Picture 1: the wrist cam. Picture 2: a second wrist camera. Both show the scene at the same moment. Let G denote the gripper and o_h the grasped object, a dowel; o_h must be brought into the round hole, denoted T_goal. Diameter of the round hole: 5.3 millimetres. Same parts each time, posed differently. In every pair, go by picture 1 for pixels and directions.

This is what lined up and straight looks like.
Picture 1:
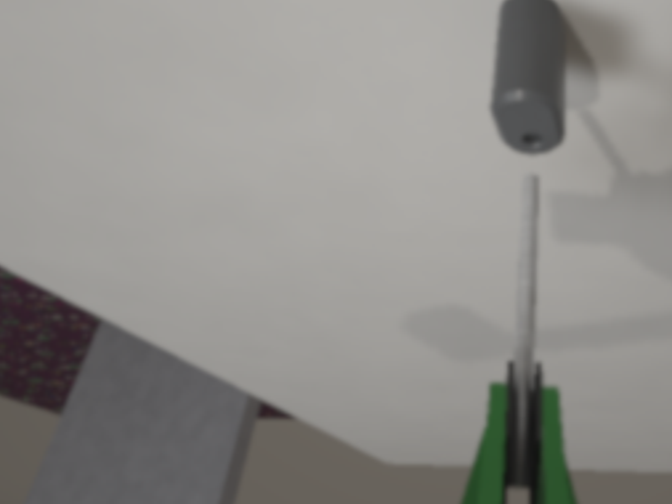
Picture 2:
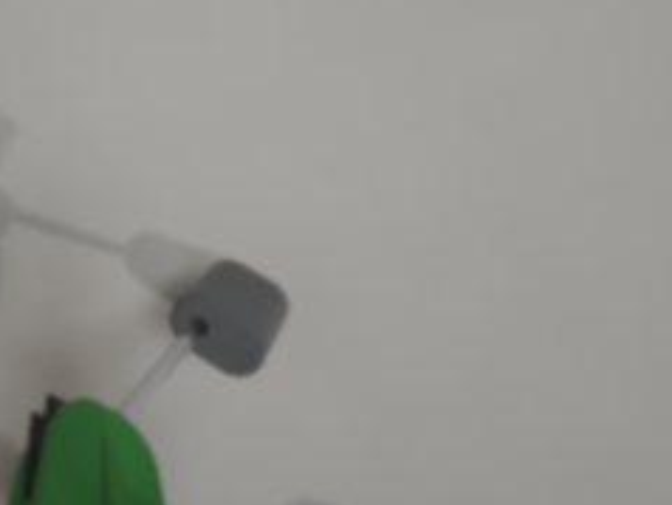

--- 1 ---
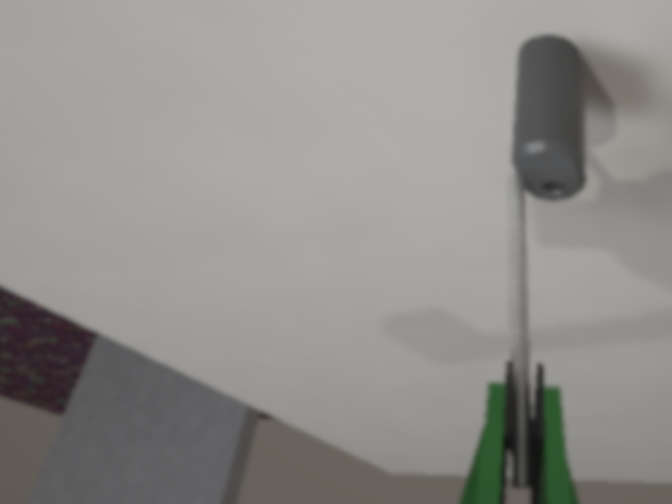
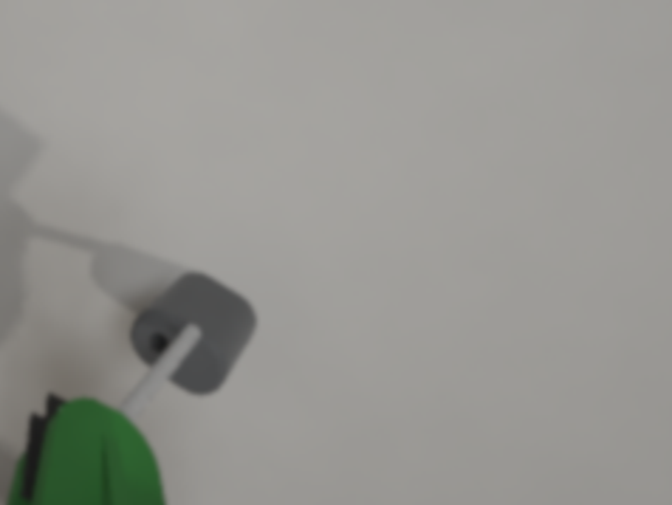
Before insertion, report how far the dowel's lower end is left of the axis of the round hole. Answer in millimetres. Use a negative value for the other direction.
9.5
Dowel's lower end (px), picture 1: (516, 177)
